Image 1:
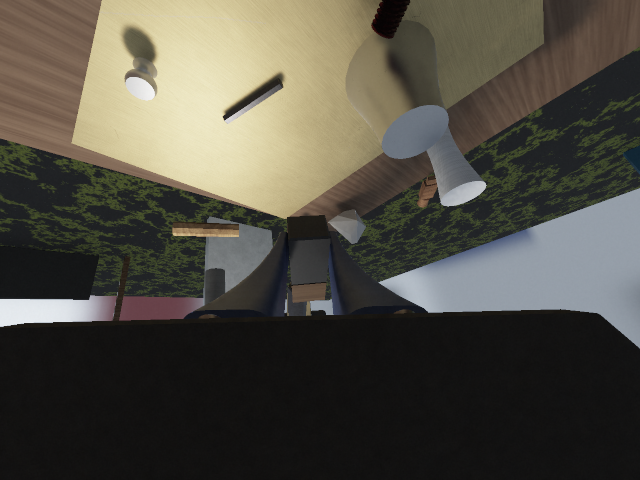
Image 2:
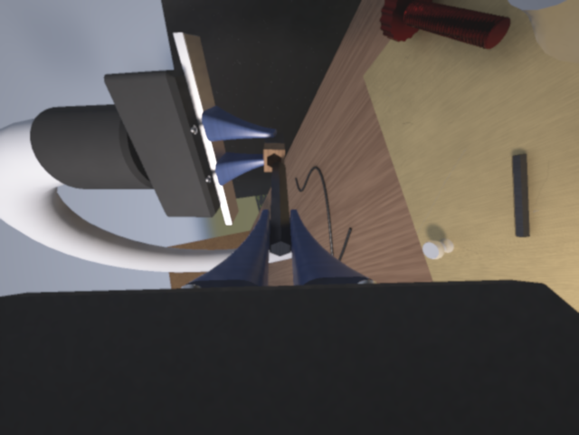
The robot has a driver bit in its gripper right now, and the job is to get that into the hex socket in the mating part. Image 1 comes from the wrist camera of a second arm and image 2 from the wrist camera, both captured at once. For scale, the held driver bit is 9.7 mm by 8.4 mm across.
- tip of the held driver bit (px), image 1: (298, 285)
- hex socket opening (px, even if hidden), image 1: (307, 289)
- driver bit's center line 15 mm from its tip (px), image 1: (297, 302)
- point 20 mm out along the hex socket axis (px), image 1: (307, 311)
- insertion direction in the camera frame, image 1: [0.04, -0.71, -0.70]
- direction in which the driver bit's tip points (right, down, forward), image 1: [0.08, -0.71, -0.70]
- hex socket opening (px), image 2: (274, 161)
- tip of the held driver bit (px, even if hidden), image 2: (278, 167)
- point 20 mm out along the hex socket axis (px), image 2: (273, 175)
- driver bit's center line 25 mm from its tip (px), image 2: (279, 188)
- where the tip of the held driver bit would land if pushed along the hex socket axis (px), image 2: (278, 167)
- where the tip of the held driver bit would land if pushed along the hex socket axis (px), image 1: (298, 285)
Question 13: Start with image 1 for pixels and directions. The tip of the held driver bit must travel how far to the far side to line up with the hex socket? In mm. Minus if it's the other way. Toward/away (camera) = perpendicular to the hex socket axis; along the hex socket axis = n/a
-2
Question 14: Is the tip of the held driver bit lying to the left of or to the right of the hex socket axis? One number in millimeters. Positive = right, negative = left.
-4
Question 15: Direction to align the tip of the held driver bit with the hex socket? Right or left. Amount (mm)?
4 mm right
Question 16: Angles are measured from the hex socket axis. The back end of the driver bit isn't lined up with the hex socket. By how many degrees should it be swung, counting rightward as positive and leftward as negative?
+2°
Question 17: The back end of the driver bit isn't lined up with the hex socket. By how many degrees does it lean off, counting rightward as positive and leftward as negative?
-2°
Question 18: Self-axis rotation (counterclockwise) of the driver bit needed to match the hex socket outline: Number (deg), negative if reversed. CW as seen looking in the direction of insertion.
1
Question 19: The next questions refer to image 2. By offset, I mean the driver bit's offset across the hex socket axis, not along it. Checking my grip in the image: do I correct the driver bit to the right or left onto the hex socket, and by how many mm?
Left, 3 mm
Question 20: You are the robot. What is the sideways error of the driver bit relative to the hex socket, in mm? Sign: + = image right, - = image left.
+3 mm
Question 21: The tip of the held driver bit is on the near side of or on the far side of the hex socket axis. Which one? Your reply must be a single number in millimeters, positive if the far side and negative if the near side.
4
